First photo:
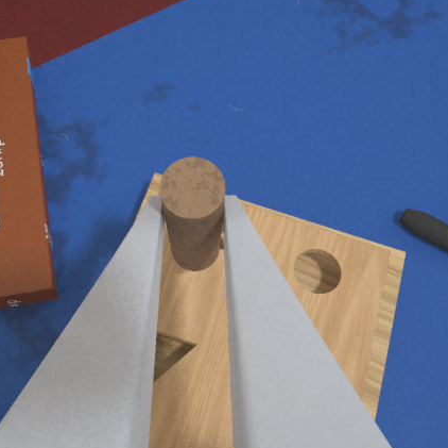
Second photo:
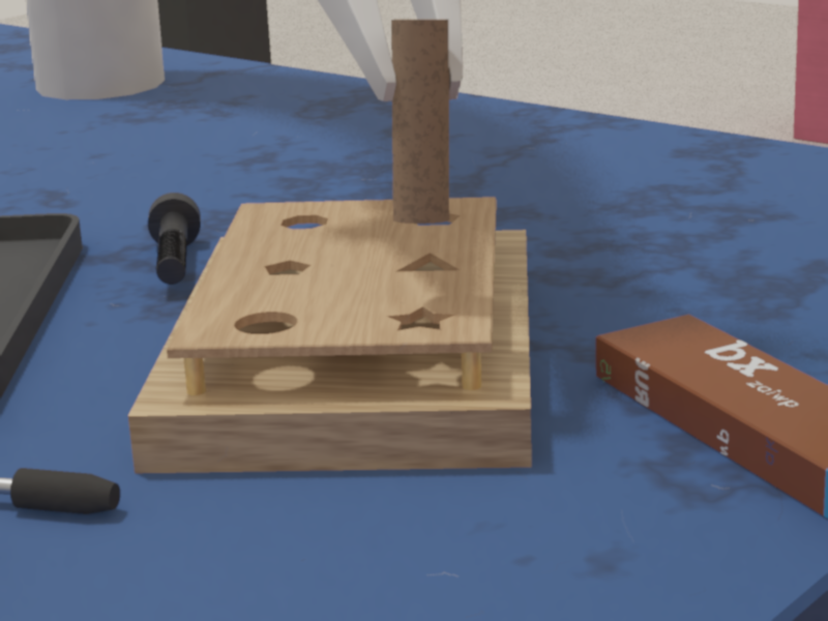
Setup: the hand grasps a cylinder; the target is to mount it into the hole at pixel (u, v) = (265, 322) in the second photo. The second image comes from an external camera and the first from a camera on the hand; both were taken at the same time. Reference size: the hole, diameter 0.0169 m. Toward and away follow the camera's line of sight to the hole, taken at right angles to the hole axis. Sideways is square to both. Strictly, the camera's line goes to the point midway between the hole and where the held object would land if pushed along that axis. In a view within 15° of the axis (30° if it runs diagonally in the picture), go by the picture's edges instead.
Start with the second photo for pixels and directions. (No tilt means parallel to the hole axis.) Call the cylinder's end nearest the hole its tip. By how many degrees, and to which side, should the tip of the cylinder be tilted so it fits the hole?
3° to the right

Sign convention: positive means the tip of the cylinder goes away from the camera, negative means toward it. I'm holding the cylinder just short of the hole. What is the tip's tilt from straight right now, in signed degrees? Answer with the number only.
-10

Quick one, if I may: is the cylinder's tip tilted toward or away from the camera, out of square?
Toward

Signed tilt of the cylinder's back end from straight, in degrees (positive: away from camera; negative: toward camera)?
+10°

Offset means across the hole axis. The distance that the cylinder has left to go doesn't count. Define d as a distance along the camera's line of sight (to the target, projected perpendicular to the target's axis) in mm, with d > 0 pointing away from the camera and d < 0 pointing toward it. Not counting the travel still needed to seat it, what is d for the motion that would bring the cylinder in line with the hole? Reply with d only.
-11.2

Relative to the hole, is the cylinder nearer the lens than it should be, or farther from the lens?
Farther

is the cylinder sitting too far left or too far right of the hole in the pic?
too far right

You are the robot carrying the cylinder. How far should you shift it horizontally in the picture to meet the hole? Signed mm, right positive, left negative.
-42.9 mm

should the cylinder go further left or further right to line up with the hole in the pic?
further left
